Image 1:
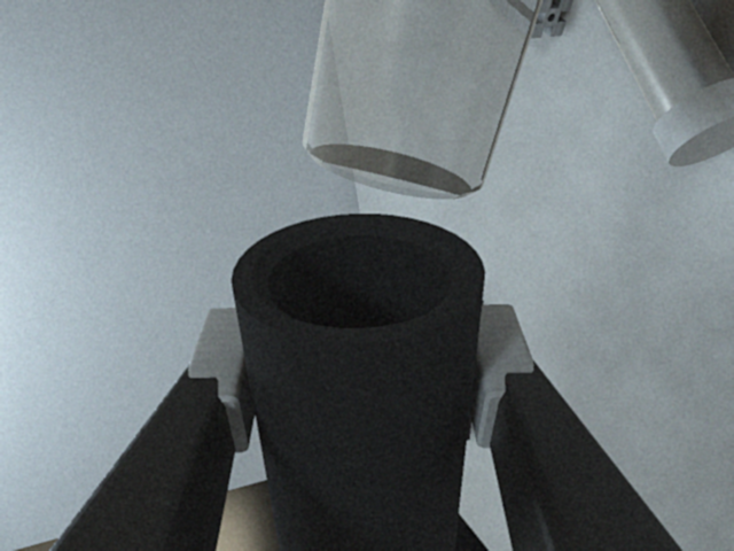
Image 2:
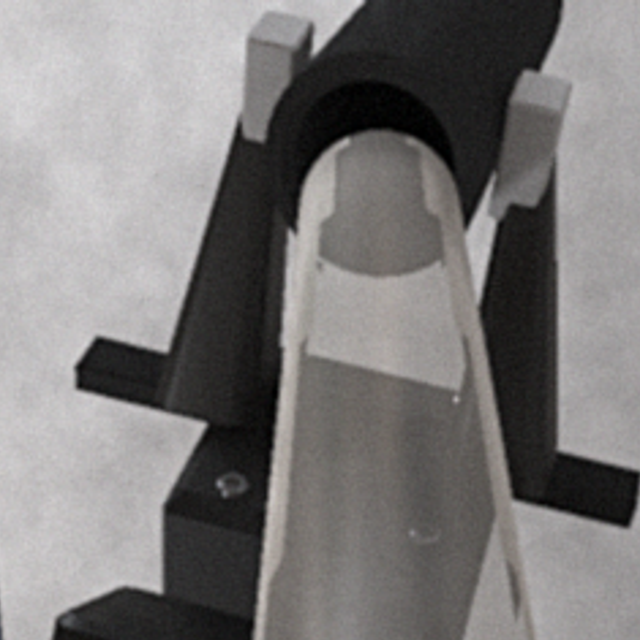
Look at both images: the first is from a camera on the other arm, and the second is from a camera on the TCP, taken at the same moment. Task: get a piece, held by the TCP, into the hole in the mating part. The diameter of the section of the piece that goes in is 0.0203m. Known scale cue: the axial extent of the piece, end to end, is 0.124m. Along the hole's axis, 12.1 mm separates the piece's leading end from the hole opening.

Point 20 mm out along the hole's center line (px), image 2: (333, 229)
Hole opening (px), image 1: (358, 265)
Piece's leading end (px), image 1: (391, 169)
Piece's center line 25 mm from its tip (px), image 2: (382, 287)
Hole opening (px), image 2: (371, 170)
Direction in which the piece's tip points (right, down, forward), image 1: [-0.22, 0.88, 0.43]
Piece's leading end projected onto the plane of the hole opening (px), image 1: (391, 263)
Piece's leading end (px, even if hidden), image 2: (379, 210)
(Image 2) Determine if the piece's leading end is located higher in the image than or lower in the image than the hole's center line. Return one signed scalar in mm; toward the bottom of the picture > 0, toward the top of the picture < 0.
0
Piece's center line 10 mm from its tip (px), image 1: (414, 75)
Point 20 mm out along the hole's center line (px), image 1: (353, 96)
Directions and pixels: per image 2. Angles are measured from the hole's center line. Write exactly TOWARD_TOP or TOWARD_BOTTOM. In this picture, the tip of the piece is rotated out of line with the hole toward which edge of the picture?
TOWARD_BOTTOM
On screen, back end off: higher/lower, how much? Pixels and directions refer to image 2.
Higher, 3°
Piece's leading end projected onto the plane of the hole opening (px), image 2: (400, 176)
